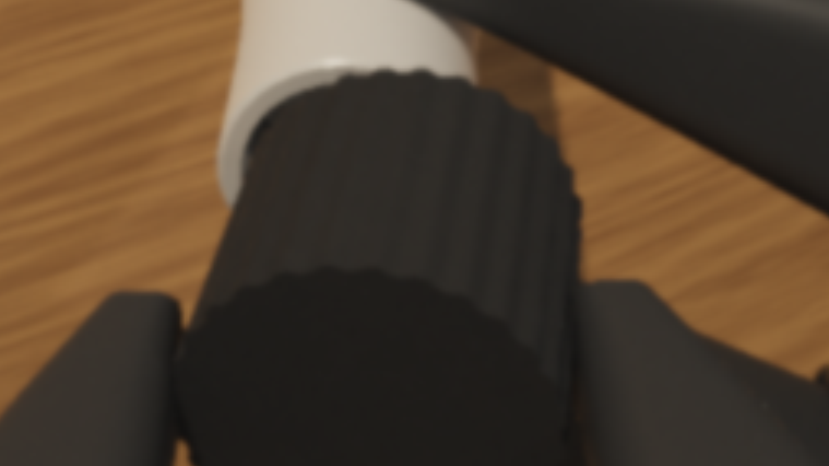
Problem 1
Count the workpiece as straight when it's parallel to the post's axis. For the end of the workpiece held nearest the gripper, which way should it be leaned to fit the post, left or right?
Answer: right

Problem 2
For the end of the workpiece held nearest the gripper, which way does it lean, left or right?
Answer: left

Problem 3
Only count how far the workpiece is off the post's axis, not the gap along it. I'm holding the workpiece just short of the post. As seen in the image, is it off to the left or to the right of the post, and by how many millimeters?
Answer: To the right, 5.4 mm
